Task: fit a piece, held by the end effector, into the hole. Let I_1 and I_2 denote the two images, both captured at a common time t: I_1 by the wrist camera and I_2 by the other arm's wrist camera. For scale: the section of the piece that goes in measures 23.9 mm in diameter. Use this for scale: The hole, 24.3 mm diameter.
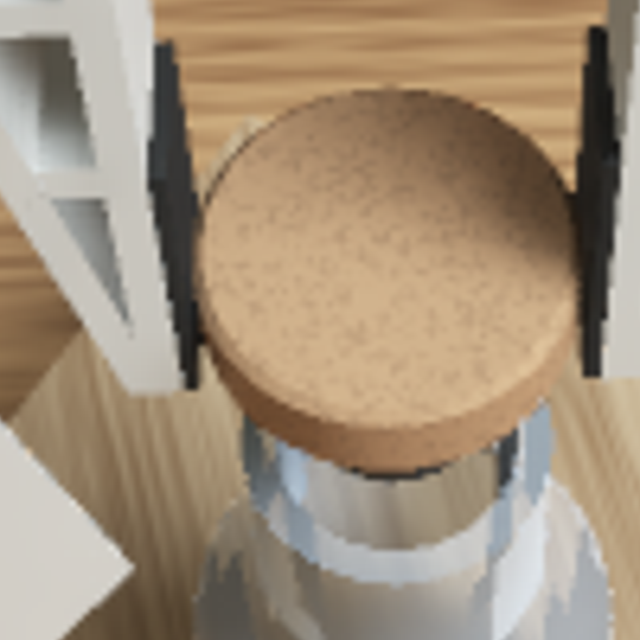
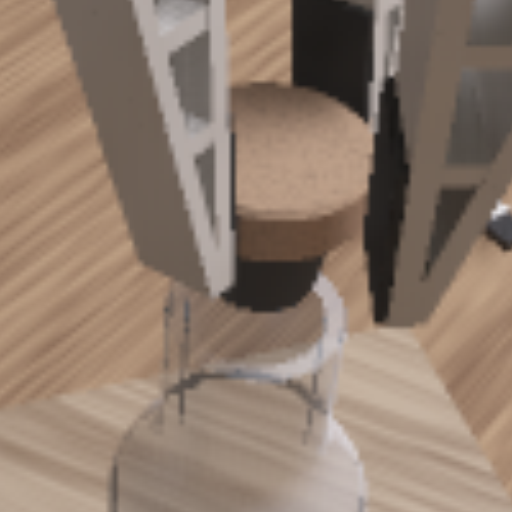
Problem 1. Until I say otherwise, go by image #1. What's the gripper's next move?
It's lined up and straight, so guide it straight in.
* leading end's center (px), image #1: (392, 390)
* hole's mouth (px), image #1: (396, 436)
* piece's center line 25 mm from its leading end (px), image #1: (387, 258)
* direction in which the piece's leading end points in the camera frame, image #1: [0.03, 0.54, 0.84]
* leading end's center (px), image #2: (259, 271)
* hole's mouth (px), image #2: (255, 313)
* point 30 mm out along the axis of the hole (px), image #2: (269, 180)
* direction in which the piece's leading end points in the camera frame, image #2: [-0.03, 0.76, 0.65]
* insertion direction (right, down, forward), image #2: [-0.03, 0.76, 0.65]
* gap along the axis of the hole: 10.1 mm
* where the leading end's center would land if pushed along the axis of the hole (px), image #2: (255, 313)
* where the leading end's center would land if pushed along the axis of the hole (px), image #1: (394, 436)
